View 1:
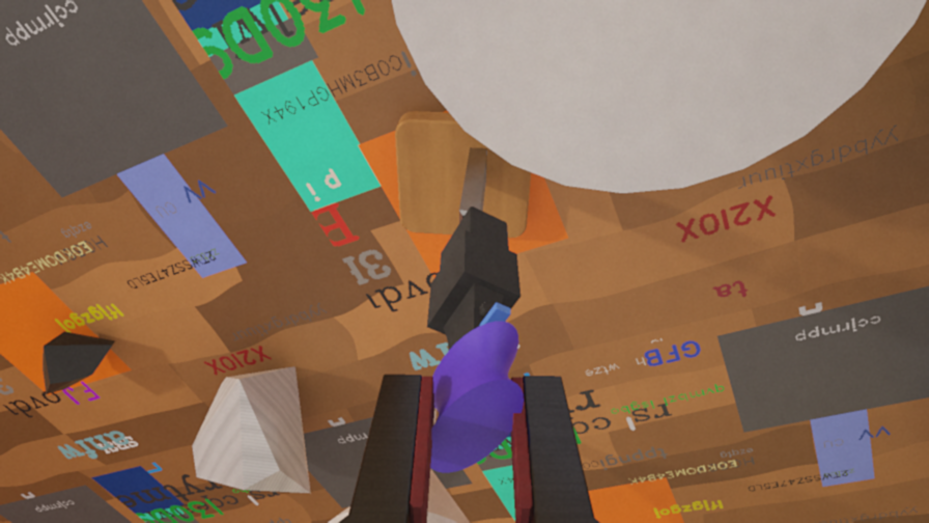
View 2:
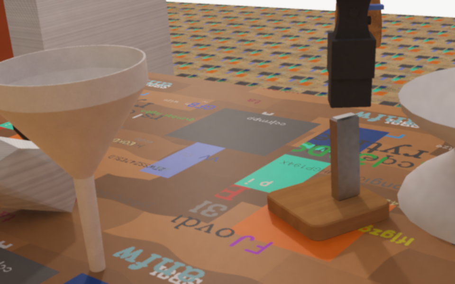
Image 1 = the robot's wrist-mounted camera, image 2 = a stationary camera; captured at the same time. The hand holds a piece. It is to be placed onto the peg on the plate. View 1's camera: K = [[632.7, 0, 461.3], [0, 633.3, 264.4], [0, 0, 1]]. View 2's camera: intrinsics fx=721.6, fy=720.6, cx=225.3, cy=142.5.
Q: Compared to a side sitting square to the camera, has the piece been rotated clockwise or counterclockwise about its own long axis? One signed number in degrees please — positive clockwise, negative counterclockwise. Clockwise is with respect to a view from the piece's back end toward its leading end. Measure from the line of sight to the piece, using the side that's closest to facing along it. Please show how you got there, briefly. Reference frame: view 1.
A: Across its leading end, its midline runs from (454, 230) to (491, 247)
Square to the camera, that would run from (452, 238) to (494, 238)
So it's rolled about 28° clockwise
Final answer: 28

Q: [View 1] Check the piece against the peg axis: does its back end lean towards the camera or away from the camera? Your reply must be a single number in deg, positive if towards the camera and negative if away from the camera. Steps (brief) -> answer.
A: Leading end at (473, 238)
50 mm back along its center line: (472, 367)
If it were straight, that would be at (457, 368)
The difference has a component of 3.5 px towards the camera
At about 3.27 px/mm, that's 3.5 / 3.27 = 1.1 mm
Its back end leans asin(1.1 / 50) = 1° that way, so its leading end points away from the camera
Final answer: 1

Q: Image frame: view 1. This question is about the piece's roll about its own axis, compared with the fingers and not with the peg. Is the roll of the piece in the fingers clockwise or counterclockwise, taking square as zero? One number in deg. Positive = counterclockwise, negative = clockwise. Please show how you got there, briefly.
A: Across its leading end, its midline runs from (454, 230) to (491, 247)
Square in the fingers, that would run from (452, 238) to (494, 238)
So it's rolled about 28° clockwise
Final answer: -28

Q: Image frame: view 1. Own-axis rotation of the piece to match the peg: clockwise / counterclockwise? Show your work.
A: Across its leading end, its midline runs from (454, 230) to (491, 247)
Matched to the peg, that would run from (452, 238) to (494, 239)
So it's rolled about 28° clockwise
Final answer: Counterclockwise

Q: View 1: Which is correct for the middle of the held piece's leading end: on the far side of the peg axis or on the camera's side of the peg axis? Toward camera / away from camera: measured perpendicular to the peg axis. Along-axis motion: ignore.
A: Camera's side
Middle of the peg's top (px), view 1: (468, 231)
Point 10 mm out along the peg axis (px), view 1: (466, 251)
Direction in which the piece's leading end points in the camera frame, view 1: [0.02, -0.59, 0.81]
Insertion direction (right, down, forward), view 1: [0.08, -0.60, 0.80]
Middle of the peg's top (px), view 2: (344, 115)
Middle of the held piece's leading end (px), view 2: (349, 103)
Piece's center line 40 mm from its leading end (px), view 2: (352, 17)
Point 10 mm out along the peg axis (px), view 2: (343, 95)
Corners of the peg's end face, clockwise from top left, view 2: (332, 117), (350, 112), (355, 114), (337, 119)
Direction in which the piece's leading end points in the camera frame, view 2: [0.03, 0.92, 0.40]
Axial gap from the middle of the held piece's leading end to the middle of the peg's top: 6.2 mm
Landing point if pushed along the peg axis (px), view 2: (349, 115)
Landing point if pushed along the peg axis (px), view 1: (474, 226)
